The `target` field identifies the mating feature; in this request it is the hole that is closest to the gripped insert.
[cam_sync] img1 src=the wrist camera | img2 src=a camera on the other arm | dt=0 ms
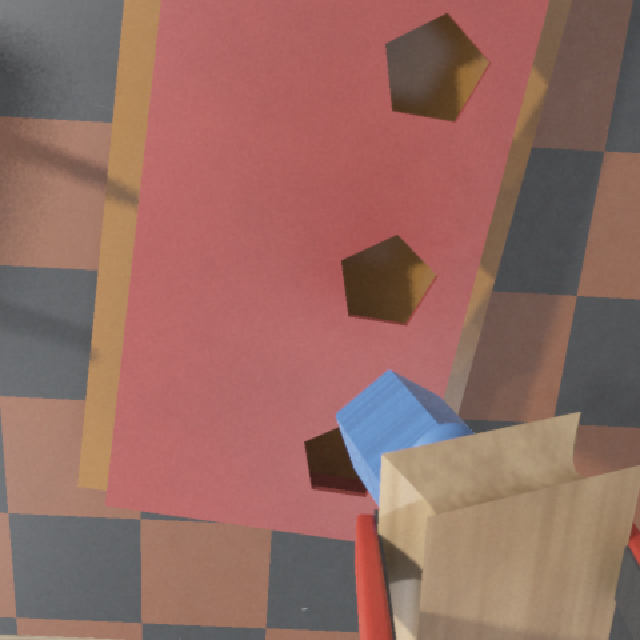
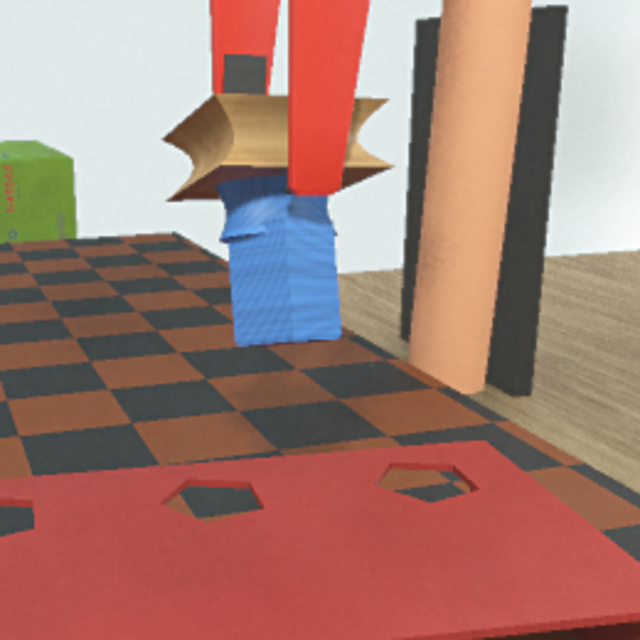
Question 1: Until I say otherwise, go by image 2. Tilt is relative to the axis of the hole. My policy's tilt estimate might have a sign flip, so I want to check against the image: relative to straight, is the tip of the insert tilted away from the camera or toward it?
The tip is tilted toward the camera.
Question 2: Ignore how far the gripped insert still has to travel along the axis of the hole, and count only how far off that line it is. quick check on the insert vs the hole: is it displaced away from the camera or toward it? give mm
away from the camera, 3 mm
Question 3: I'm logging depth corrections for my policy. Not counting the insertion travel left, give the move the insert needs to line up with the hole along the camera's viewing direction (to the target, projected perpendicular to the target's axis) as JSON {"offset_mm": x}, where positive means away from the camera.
{"offset_mm": -3}
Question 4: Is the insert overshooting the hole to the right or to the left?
right
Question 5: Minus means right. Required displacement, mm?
19 mm
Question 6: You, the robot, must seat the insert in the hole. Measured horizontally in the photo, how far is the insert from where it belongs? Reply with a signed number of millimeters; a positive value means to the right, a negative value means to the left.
+19 mm
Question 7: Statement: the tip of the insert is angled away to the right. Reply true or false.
true
